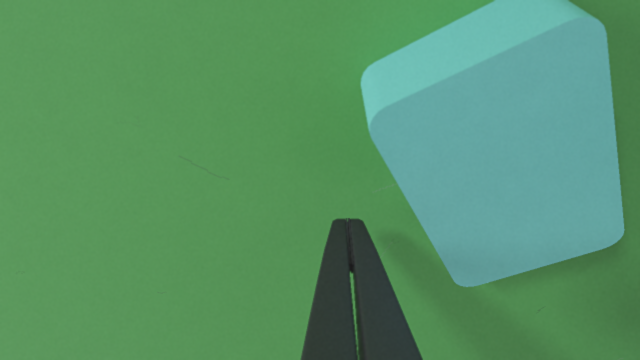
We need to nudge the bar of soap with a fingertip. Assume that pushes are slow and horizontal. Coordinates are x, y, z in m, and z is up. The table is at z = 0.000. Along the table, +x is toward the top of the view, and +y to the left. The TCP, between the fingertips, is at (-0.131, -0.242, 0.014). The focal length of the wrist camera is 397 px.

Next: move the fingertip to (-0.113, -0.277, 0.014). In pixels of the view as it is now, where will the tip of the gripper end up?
(465, 180)

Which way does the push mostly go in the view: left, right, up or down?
right

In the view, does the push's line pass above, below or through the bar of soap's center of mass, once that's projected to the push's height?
Through it

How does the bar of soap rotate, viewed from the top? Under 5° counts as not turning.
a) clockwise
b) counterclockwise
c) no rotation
c

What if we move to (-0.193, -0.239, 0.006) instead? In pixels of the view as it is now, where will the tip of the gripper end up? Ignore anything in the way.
(333, 306)

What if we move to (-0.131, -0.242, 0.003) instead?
(345, 198)

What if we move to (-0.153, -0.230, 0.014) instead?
(310, 264)

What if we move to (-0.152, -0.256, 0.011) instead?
(383, 254)

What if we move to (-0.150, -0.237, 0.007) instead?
(330, 243)
